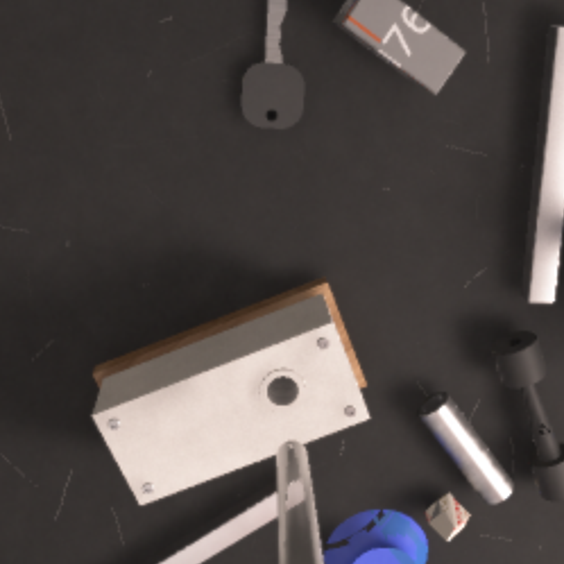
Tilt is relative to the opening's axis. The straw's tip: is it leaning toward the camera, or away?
away
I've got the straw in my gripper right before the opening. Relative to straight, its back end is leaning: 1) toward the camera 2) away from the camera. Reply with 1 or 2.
1
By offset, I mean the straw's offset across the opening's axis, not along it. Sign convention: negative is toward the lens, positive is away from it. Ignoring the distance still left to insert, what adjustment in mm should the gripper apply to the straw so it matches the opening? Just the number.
-11
